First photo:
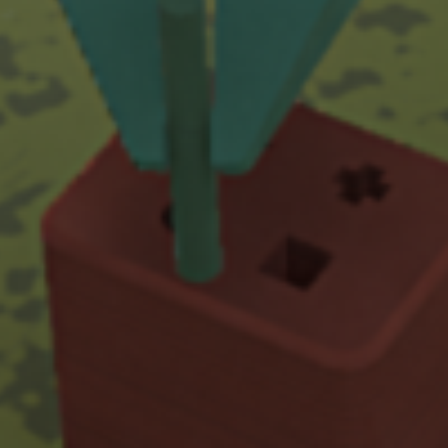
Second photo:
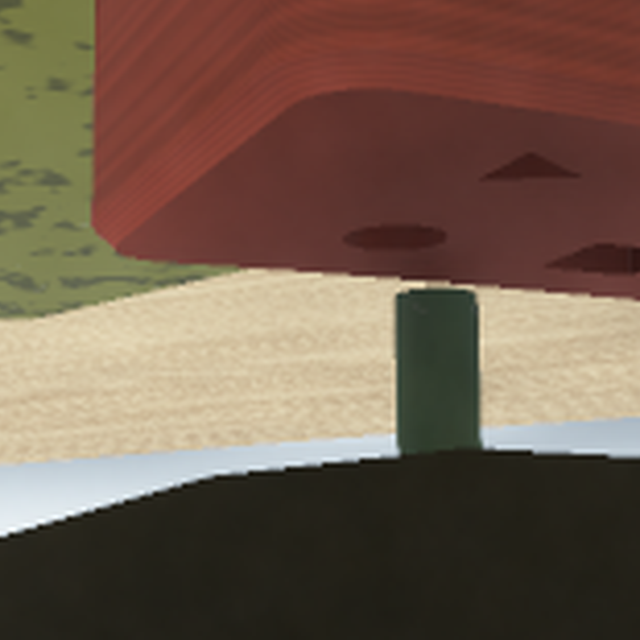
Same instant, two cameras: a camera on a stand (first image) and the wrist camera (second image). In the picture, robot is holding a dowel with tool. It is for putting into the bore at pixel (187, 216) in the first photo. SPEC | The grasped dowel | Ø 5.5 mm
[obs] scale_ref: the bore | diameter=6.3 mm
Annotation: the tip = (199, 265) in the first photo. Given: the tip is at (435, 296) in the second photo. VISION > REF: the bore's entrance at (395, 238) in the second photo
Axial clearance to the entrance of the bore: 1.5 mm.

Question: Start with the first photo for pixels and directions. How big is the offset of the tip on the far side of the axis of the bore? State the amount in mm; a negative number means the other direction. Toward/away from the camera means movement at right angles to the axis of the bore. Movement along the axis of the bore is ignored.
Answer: -10
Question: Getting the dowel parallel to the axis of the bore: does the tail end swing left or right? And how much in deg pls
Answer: 0 degrees
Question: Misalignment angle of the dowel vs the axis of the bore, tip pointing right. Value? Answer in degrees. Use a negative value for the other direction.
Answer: 0
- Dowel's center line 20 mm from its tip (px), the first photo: (190, 146)
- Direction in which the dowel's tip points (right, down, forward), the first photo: [0.09, 0.77, 0.63]
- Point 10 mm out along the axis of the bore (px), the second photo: (400, 403)
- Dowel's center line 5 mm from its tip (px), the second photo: (437, 371)
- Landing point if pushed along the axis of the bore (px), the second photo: (435, 273)
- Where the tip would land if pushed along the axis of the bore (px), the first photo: (199, 274)
